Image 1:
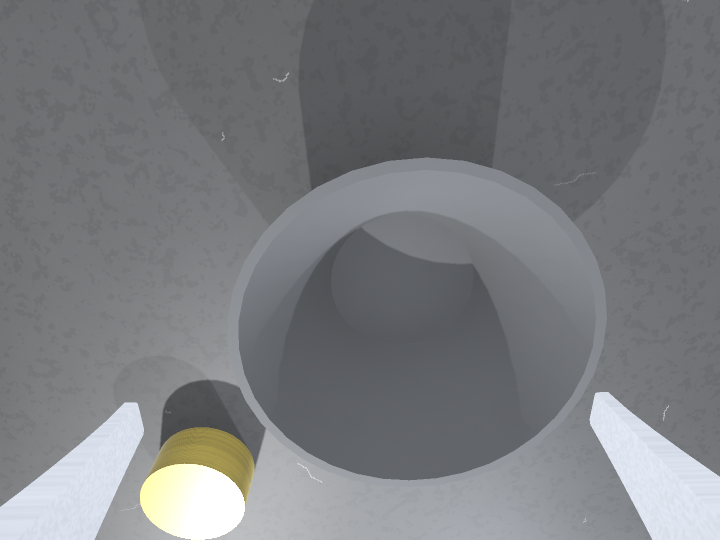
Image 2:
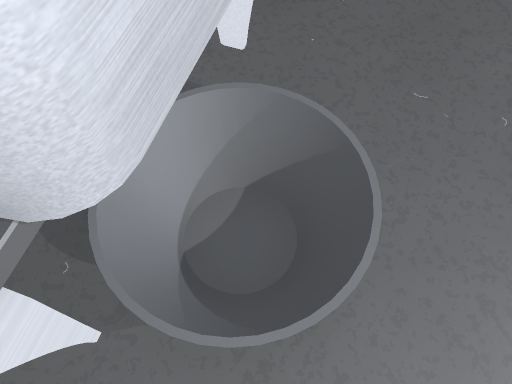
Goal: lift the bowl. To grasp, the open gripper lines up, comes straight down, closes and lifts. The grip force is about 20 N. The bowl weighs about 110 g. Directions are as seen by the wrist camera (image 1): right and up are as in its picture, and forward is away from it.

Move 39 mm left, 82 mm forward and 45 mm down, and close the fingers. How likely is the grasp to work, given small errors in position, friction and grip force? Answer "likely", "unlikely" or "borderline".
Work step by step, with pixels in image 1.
Open fingertips: (137, 464) and (399, 459)
Their height above the table: 44 mm
Way in: a finger hits the bowl at (402, 479).
Answer: unlikely

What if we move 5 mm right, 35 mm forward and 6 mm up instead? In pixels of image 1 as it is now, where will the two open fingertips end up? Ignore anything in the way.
(207, 361) and (552, 353)

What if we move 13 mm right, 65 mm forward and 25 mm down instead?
(256, 431) and (541, 425)

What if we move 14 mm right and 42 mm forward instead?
(244, 376) and (572, 369)

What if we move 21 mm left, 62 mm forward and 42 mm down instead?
(160, 481) and (452, 474)

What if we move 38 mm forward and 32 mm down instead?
(195, 480) and (534, 473)

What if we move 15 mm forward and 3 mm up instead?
(166, 387) and (564, 379)

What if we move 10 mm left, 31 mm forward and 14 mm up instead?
(153, 337) and (508, 330)
